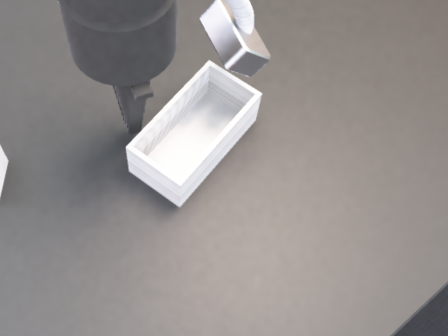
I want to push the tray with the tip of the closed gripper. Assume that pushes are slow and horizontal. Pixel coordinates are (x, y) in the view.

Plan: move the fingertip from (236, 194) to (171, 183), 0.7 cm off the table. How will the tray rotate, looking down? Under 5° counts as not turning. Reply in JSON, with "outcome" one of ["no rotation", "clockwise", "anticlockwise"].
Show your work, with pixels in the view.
In the view, it goes mostly left.
The center of mass is at (194, 135). Projected to the push's height, it's at (194, 140).
The push's line passes below the center of mass.
Pushing left, below the center of mass, turns it clockwise.
Answer: {"outcome": "clockwise"}
